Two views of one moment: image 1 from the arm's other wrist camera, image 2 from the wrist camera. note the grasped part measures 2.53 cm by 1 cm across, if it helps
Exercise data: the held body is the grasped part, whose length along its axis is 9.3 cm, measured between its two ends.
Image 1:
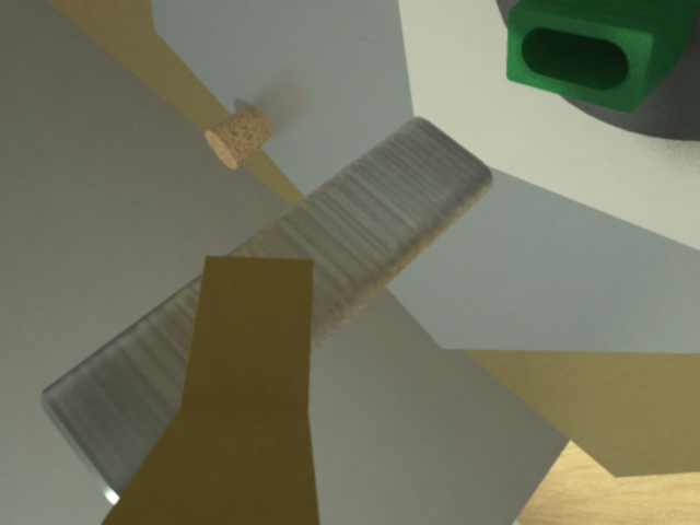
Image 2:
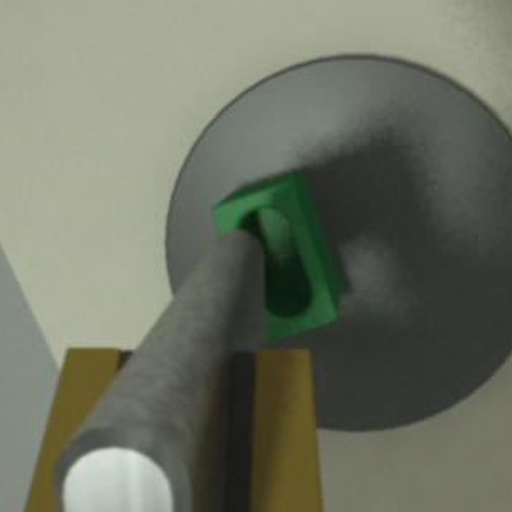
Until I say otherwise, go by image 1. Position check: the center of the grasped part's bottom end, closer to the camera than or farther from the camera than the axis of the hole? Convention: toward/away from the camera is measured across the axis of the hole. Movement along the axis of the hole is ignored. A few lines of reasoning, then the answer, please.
Image 1: tip at (451, 152), hole at (568, 61)
Image 2: tip at (238, 294), hole at (274, 265)
Let g be the gap along the axis, d the offset away from image 1's camera, and s the offset downward in image 1
s ≈ -3.8 mm
In image 1 it looks 29.1 mm out along the axis: 0.64 g + 0.77 d + 0.02 s = 29.1
In image 2 it looks -3.4 mm across the axis (right is positive): -0.98 d + 0.21 s = -3.4
Solving: g = 42.4 mm, d = 2.7 mm
Answer: farther

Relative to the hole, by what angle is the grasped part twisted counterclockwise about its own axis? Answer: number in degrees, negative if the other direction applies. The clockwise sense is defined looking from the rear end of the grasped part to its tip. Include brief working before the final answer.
Across its tip, its midline runs from (415, 124) to (490, 182)
Matched to the hole, that would run from (413, 137) to (493, 169)
So it's rolled about 19° clockwise
Answer: -19

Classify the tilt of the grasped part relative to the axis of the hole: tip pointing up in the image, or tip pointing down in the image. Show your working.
Tip at (451, 152)
50 mm back along its center line: (288, 286)
If it were straight, that would be at (296, 300)
The difference has a component of 14.9 px up in the image
At about 5.16 px/mm, that's 14.9 / 5.16 = 2.9 mm
Its rear end leans asin(2.9 / 50) = 3° that way, so its tip points down in the image
Answer: down

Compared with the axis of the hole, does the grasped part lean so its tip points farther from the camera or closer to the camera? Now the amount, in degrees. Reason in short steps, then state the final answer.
If it were straight, the grasped part would be seen about 54° from end-on
It's seen about 50° from end-on
Its rear end leans 54 - 50 = 4° closer to the camera, so its tip points farther from the camera
Answer: farther, 4 degrees

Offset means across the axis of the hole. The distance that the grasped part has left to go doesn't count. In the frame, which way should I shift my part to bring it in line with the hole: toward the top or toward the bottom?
bottom

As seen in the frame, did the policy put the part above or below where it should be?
Above

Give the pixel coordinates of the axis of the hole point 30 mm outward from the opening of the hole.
(500, 128)

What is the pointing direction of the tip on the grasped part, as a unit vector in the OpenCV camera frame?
[0.70, -0.60, 0.39]

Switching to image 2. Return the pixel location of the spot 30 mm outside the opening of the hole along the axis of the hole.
(256, 298)

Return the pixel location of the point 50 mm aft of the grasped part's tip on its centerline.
(203, 386)

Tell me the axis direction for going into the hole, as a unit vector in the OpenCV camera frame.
[0.06, -0.32, 0.94]

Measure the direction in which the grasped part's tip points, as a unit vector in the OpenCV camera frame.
[-0.02, -0.29, 0.96]

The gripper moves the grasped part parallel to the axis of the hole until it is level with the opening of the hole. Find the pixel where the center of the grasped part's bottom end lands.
(268, 247)

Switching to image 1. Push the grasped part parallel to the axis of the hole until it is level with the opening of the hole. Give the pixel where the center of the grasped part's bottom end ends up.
(552, 57)

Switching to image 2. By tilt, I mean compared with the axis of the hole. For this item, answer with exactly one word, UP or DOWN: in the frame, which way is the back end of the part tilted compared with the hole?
UP

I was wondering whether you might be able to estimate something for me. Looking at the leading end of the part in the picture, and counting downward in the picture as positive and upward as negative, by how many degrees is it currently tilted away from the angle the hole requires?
+2°
